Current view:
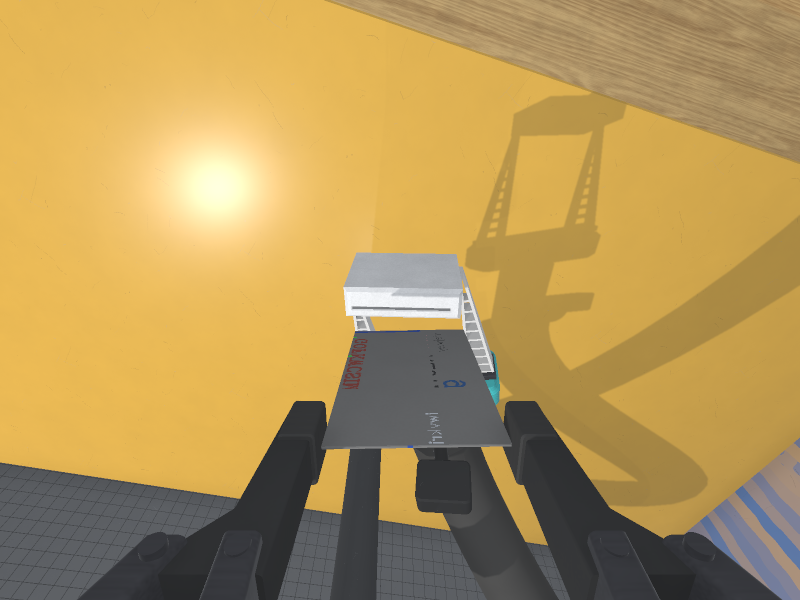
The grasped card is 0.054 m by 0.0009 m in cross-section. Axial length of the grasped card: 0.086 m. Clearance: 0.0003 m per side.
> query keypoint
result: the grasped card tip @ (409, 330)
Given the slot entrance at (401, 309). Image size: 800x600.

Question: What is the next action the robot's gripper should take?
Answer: Tilt the grasped card's tail end 2° left and 13° away from the camera, pivoting on its tip. Move the grasped card 5.0 mm left and 2.2 mm away from the camera. Then guide it straight in.
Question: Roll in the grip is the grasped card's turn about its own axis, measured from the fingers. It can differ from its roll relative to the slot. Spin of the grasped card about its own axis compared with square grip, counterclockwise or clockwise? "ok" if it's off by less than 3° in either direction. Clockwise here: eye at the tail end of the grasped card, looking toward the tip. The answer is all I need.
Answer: ok
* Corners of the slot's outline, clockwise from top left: (353, 307), (449, 309), (449, 311), (353, 309)
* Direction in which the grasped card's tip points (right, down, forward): [0.00, -0.30, 0.95]
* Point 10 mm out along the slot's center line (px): (400, 319)
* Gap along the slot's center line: 23.3 mm
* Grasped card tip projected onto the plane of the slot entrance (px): (410, 306)
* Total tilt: 13°
